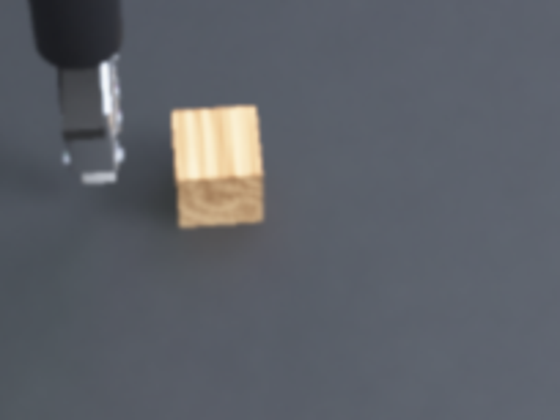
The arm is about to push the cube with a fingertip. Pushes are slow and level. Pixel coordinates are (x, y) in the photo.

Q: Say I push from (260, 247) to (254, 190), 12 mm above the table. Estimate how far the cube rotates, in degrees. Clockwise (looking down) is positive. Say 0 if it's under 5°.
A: -19
